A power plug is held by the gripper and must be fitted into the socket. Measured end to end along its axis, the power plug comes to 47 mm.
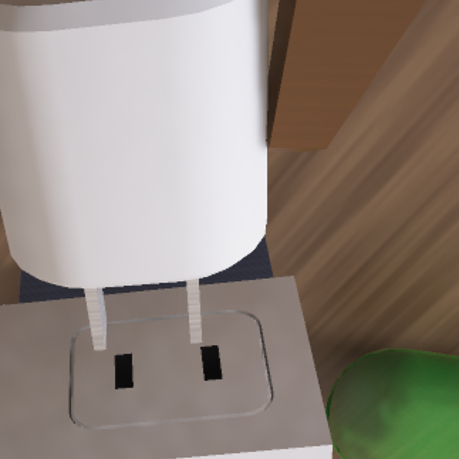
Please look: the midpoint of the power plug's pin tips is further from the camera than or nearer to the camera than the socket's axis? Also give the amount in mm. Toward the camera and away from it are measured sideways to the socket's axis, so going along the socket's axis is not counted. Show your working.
Leading end at (148, 333), socket at (167, 366)
Gap along the axis ≈ 10.3 mm
Pushed straight in, it lands at (154, 389)
Its miss has a component of 21.5 px nearer to the camera
Scale that way ≈ 4.72 px/mm
Offset = 21.5 / 4.72 = 4.6 mm
So: nearer, 4.6 mm
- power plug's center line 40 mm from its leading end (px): (115, 29)
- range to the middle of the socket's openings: 14.1 cm
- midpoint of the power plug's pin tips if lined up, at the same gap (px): (162, 310)
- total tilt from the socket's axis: 0°
